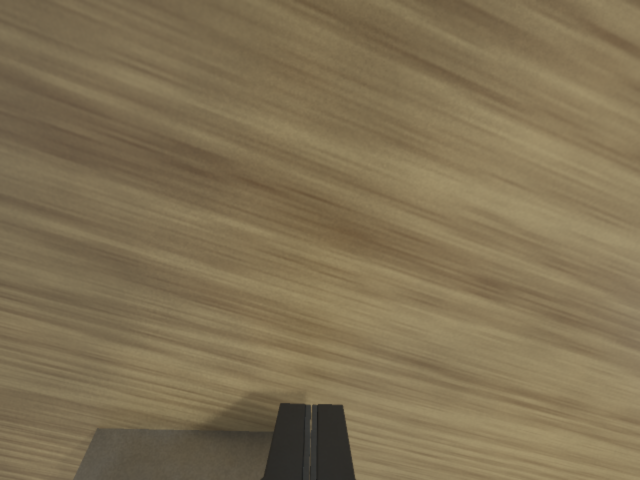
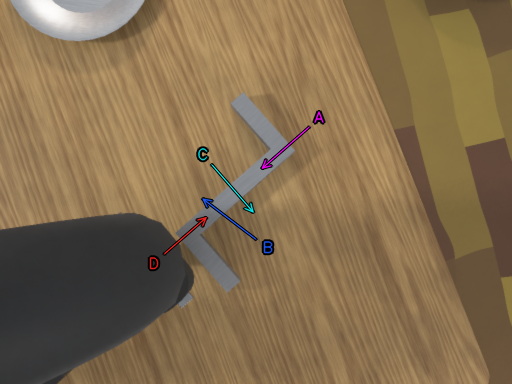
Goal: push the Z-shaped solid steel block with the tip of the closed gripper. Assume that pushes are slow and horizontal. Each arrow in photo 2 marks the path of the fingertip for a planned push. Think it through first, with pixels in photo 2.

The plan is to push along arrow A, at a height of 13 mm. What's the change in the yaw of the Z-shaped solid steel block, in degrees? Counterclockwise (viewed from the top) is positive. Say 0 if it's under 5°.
Center of mass: (235, 192)
Path: (309, 127) to (262, 168)
The line of the push goes through the center of mass.
That leaves almost no lever to turn it.
Answer: 0
